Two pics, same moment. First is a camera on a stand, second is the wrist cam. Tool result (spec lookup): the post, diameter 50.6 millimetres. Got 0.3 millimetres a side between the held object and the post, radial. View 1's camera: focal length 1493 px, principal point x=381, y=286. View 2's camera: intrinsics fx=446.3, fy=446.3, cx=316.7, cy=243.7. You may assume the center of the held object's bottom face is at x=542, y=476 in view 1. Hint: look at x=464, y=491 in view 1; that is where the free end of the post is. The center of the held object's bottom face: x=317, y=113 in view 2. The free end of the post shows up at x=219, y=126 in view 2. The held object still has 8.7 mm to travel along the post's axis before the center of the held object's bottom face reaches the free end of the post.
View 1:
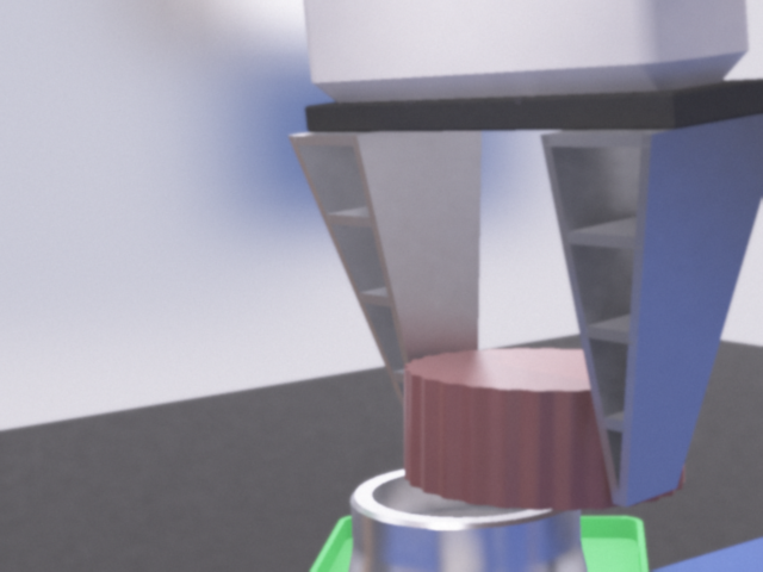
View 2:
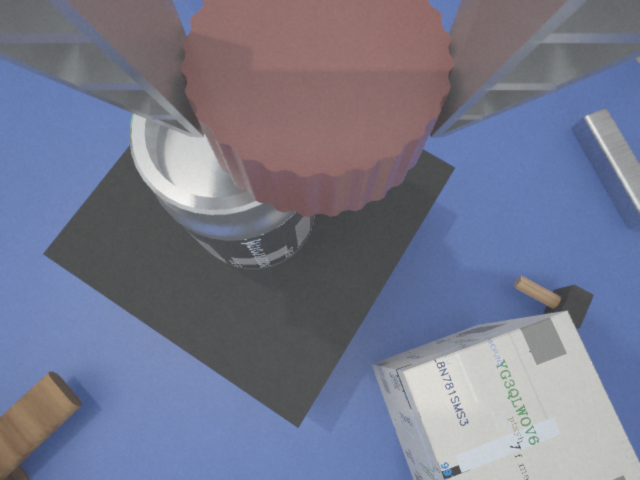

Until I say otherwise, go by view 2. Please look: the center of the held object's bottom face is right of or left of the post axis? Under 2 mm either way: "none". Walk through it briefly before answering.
Lower end at x=317, y=113, post at x=219, y=126
Gap along the axis ≈ 8.7 mm
Pushed straight on, it lands at x=316, y=129
Its miss has a component of 94.9 px right
Scale that way ≈ 3.61 px/mm
Offset = 94.9 / 3.61 = 26.3 mm
Answer: right
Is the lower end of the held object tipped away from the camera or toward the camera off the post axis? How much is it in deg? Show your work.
Lower end at x=317, y=113
20 mm back along its center line: x=317, y=60
If it were straight, that would be at x=317, y=64
The difference has a component of 4.1 px away from the camera
At about 4.11 px/mm, that's 4.1 / 4.11 = 1.0 mm
Its upper end leans asin(1.0 / 20) = 3° that way, so its lower end points toward the camera
Answer: toward, 3 degrees
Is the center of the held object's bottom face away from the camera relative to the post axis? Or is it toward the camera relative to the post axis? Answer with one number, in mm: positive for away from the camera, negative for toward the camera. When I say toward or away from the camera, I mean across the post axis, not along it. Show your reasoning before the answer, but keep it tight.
View 2: lower end at x=317, y=113, post at x=219, y=126
View 1: lower end at x=542, y=476, post at x=464, y=491
Let g be the gap along the axis, d the offset away from view 2's camera, and s the offset to the right in view 2
s ≈ 26.3 mm
In view 2 it looks -5.5 mm out along the axis: 0.5 g + 0.85 d - 0.17 s = -5.5
In view 1 it looks 2.6 mm out along the axis: 0.96 g + 0.2 d - 0.17 s = 2.6
Solving: g = 8.7 mm, d = -6.3 mm
Answer: -6.3
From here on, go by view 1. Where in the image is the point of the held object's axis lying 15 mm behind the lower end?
x=543, y=404
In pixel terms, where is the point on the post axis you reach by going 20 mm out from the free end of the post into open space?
x=462, y=402
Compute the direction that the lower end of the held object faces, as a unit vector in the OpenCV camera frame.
[0.00, 1.00, 0.10]
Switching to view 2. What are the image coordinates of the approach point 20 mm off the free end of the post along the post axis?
x=201, y=84
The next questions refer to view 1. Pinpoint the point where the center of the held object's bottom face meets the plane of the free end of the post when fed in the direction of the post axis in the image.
x=543, y=517
